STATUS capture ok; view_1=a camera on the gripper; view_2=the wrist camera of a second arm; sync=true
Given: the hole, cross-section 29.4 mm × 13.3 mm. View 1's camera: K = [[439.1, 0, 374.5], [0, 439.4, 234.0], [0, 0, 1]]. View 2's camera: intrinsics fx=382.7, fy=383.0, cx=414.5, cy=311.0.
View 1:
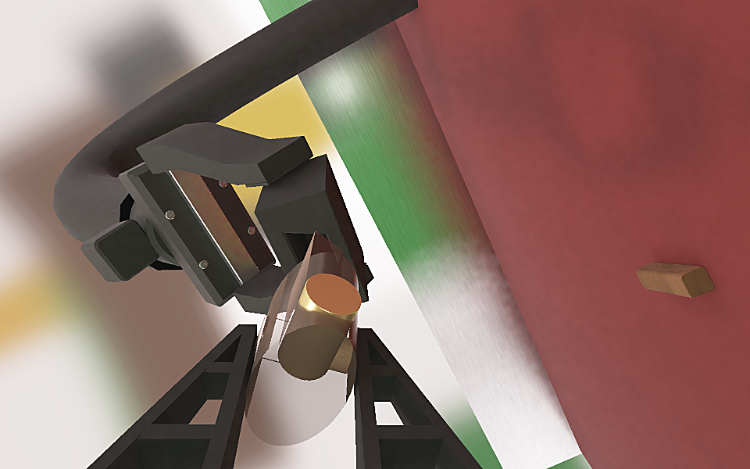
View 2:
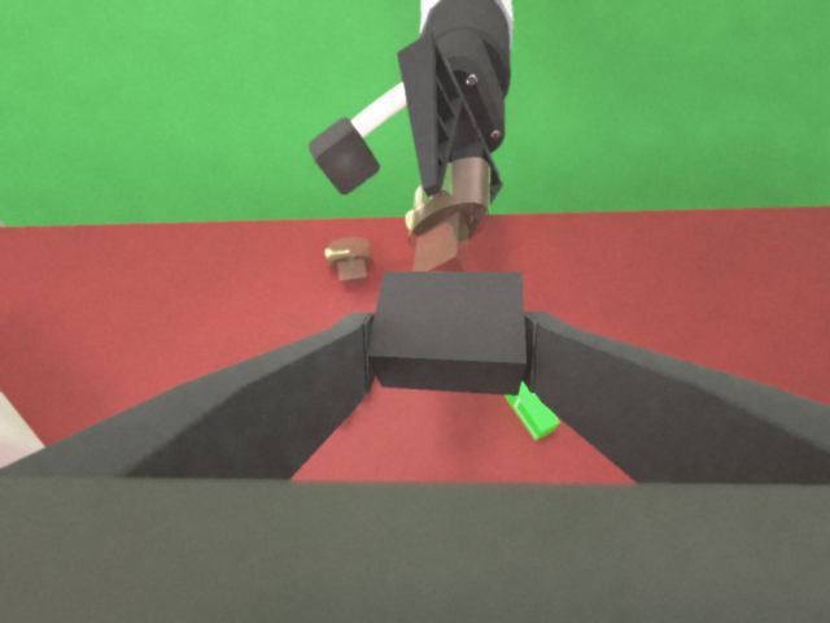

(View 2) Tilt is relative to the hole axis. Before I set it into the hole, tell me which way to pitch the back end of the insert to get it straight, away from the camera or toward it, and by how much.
Away from the camera by 4°

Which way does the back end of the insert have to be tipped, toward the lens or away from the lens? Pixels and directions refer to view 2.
Away from the lens

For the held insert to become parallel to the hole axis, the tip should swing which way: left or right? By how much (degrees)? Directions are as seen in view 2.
0°

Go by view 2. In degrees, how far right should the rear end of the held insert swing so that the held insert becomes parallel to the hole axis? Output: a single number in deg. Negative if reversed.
0

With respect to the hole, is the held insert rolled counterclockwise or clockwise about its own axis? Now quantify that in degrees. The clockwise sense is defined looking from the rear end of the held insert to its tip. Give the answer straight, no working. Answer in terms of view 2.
39° clockwise

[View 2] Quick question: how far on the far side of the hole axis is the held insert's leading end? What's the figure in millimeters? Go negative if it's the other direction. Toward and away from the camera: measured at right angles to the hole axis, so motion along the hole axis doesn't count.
3.9

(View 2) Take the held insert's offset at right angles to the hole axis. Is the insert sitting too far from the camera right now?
Yes
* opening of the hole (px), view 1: [317, 261]
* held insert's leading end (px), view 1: [319, 264]
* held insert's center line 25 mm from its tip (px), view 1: [310, 315]
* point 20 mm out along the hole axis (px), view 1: [315, 295]
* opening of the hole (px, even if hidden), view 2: [454, 292]
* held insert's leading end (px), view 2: [442, 273]
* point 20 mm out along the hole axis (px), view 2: [457, 255]
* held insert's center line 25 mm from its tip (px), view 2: [446, 228]
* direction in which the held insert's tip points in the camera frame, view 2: [-0.11, 0.86, -0.49]
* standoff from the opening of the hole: 12.3 mm
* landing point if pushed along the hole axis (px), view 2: [439, 297]
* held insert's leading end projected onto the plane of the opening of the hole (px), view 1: [319, 245]
